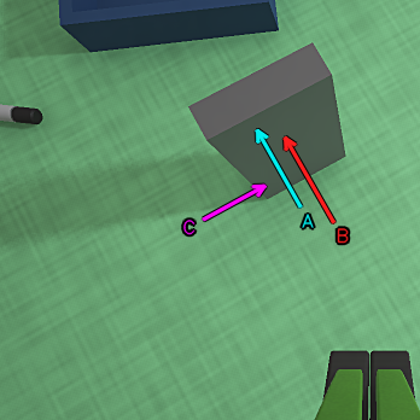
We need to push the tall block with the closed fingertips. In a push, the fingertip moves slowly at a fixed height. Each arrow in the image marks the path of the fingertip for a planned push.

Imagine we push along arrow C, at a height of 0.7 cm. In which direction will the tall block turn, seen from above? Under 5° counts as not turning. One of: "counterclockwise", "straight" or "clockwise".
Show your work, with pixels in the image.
The push goes from (204, 219) to (264, 186).
In the image, it goes mostly right.
The center of mass is at (285, 137). Projected to the push's height, it's at (299, 164).
The push's line passes through the center of mass.
Pushing right, through the center of mass, slides it with almost no turn.
Answer: straight
